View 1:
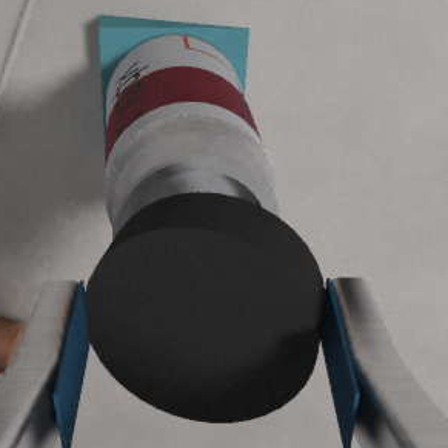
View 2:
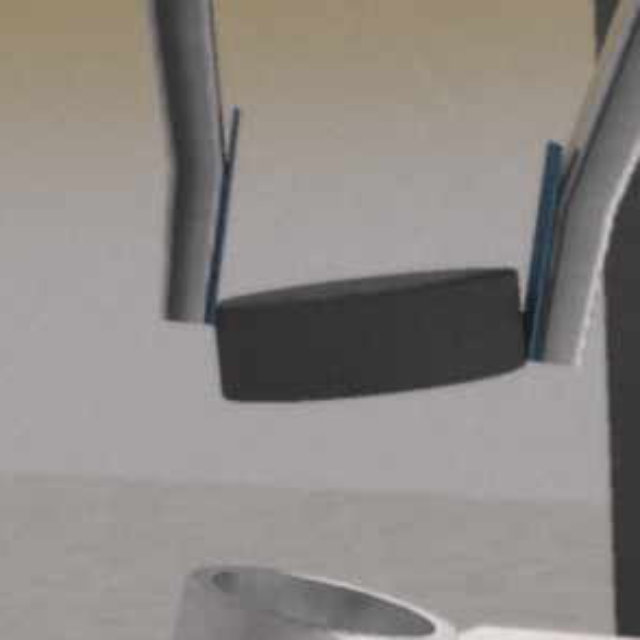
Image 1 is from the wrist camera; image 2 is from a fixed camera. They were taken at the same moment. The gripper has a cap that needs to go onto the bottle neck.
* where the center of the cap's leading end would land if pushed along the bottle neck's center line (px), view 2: (322, 594)
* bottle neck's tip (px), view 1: (197, 233)
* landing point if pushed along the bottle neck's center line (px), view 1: (197, 209)
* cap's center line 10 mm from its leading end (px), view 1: (203, 317)
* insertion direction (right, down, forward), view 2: [-0.20, 0.95, 0.22]

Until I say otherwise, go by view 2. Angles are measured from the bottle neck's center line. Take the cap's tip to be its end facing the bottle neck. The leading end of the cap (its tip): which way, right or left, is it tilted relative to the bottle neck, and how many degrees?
Right, 19°

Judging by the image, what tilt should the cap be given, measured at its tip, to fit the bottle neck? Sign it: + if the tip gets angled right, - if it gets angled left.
-19°
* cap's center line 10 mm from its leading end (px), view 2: (367, 322)
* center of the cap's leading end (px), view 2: (373, 380)
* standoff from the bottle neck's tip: 38.2 mm
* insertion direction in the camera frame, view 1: [-0.10, -0.60, 0.80]
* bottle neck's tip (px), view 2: (323, 603)
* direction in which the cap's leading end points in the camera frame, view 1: [0.22, -0.55, 0.80]
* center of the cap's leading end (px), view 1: (213, 292)

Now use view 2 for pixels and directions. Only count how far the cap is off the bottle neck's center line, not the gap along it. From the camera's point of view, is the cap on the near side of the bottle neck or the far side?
The far side.

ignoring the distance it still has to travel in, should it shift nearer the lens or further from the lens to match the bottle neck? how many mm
nearer the lens, 7.9 mm

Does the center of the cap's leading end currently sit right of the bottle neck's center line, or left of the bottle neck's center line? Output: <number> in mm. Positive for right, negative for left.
-0.5
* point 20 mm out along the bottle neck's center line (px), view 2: (350, 490)
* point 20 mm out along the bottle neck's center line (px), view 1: (204, 275)
